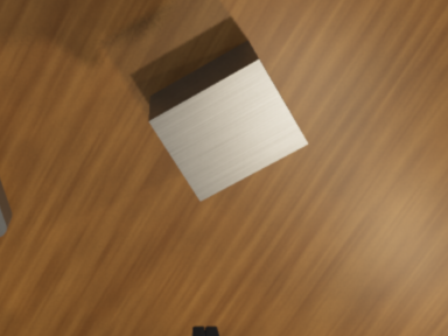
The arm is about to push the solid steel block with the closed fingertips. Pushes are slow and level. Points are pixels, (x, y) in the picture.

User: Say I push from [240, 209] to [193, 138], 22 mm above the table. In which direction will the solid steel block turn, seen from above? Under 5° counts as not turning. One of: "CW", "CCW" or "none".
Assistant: CW
